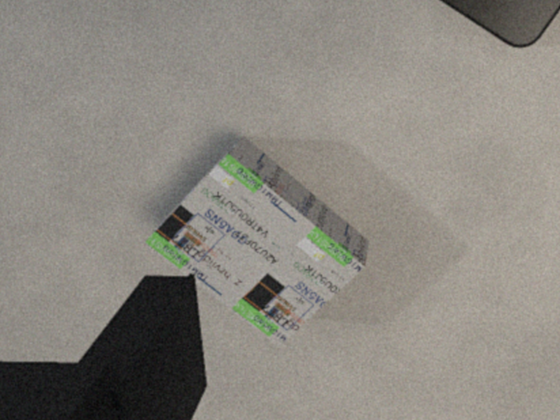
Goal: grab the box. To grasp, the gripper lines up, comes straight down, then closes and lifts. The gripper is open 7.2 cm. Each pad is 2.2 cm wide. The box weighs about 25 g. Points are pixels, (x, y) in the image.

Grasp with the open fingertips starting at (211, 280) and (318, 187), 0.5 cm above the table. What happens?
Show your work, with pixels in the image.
Way in: clear.
The fingers overlap it by 1.7 cm from their tips.
Width at the pads: 5.9 cm
Once gripped, the pads press on it head-on.
Weight: about 25 g
Center of mass: (261, 242), 0.1 cm horizontally from the middle of where it's gripped
The pads can hold that.
Answer: It's held firmly, and lifts cleanly.
